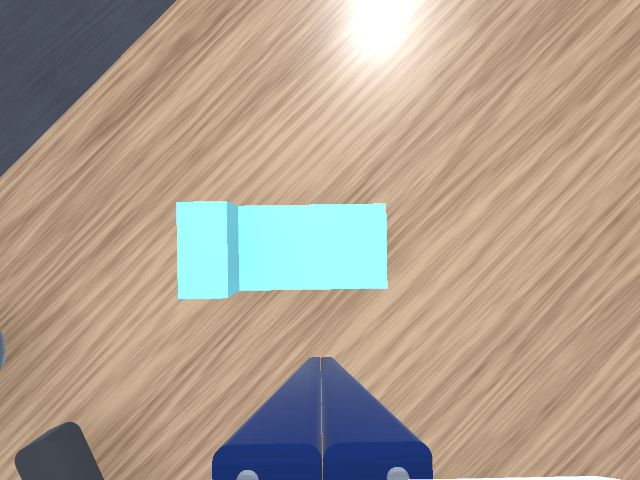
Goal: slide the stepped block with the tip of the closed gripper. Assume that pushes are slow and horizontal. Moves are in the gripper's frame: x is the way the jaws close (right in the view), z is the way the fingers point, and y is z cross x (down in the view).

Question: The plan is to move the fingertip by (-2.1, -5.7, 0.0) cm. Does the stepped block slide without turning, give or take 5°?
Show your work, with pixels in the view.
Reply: The push goes from (320, 361) to (280, 258).
In the view, it goes mostly up.
The center of mass is at (276, 247).
The push's line passes through the center of mass.
Pushing up, through the center of mass, slides it with almost no turn.
Answer: Yes

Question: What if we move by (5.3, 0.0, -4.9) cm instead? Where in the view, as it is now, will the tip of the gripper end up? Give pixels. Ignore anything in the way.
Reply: (462, 414)

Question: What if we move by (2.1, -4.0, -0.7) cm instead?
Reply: (360, 290)

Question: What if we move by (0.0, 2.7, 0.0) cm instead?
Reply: (321, 411)

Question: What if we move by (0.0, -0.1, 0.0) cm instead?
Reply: (320, 360)
